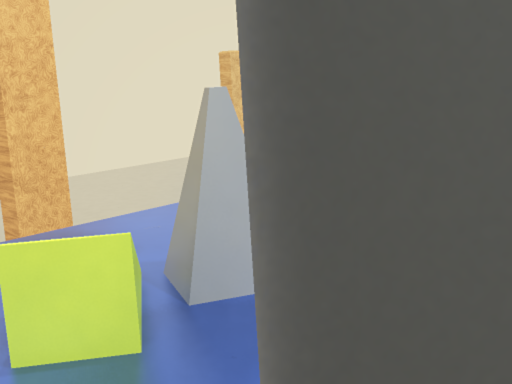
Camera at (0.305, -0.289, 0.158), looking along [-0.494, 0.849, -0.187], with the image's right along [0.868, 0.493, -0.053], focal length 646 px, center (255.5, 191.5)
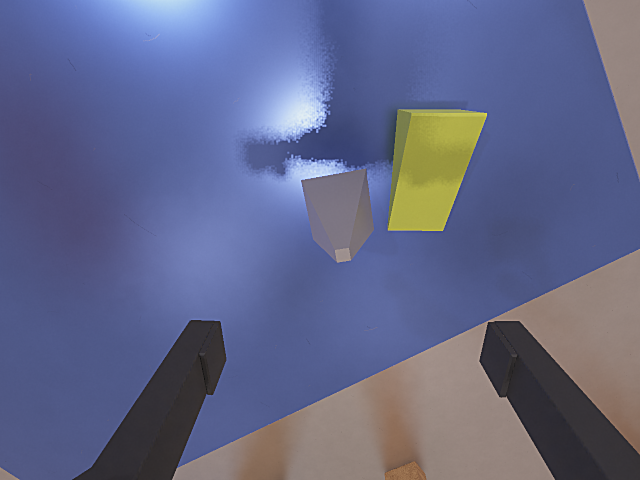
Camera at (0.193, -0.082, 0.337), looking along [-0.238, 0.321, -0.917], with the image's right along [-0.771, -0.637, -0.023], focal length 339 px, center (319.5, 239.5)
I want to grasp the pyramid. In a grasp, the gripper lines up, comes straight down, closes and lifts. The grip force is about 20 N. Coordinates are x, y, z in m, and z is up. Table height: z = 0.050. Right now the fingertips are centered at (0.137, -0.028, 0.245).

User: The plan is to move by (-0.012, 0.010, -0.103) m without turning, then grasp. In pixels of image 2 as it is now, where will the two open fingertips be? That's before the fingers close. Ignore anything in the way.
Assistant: (276, 251) and (413, 250)

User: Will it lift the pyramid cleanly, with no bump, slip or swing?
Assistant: Yes

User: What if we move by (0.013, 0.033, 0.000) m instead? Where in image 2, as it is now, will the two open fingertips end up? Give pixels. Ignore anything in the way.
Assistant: (145, 376) and (386, 378)

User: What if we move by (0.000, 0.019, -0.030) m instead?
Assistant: (219, 321) and (418, 322)

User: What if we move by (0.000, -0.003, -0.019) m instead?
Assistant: (241, 303) and (467, 303)

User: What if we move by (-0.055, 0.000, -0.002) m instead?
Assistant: (345, 410) and (575, 412)

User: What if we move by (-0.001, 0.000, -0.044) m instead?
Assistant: (253, 277) and (444, 277)

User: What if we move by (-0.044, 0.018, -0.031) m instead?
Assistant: (300, 367) and (487, 369)

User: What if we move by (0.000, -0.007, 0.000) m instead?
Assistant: (234, 329) and (499, 330)

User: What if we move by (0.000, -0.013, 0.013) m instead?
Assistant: (235, 344) and (537, 345)
